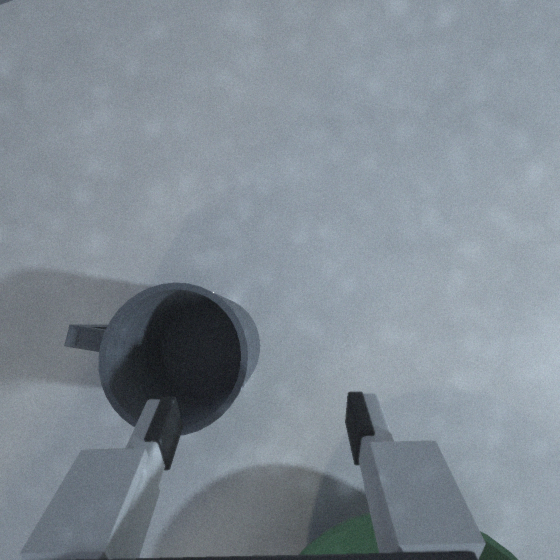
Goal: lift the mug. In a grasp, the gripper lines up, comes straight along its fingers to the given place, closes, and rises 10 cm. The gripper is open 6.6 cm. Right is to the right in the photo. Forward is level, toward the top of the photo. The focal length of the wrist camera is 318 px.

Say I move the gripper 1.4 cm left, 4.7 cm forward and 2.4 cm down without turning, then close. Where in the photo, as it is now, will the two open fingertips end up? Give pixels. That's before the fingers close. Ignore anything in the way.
(172, 299) and (305, 294)

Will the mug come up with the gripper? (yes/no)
no

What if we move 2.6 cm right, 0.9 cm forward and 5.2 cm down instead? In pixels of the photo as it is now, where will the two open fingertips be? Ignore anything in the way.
(257, 371) and (375, 367)

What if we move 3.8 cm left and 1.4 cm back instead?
(83, 447) and (250, 443)

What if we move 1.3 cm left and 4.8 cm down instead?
(184, 388) and (305, 384)
